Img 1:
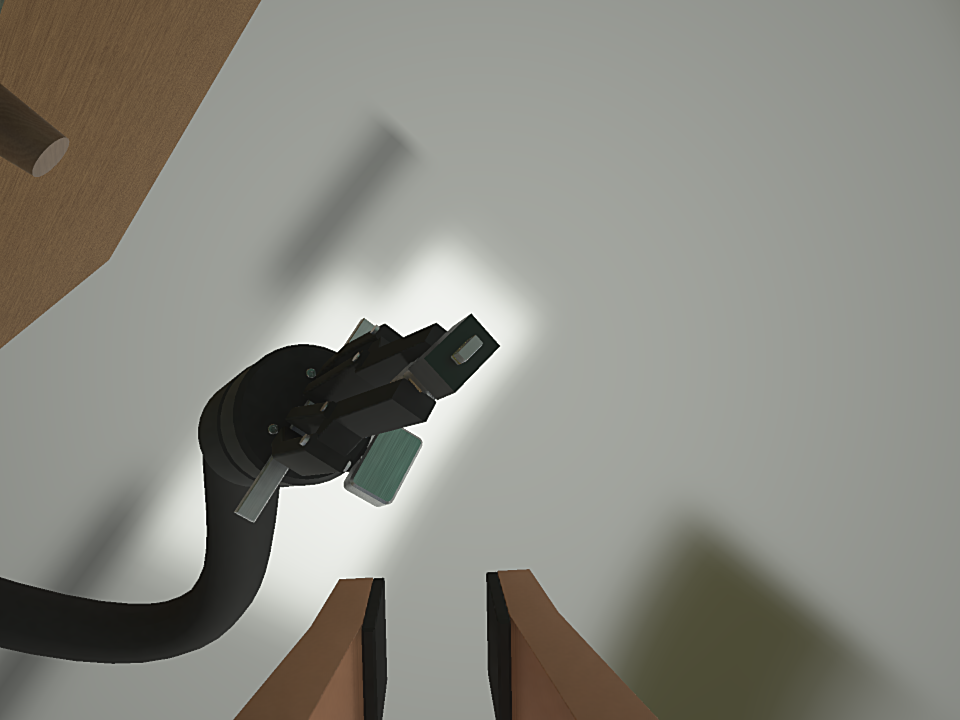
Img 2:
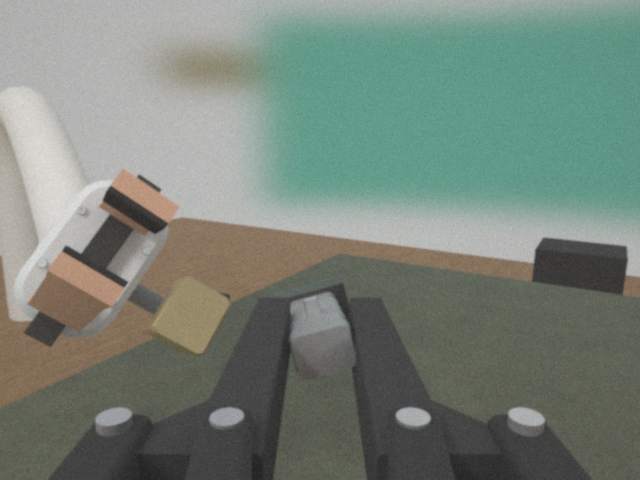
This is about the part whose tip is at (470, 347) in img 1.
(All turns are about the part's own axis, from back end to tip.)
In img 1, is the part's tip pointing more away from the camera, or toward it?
Toward
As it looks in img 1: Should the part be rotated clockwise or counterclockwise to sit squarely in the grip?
Counterclockwise
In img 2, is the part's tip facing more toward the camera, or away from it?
Away
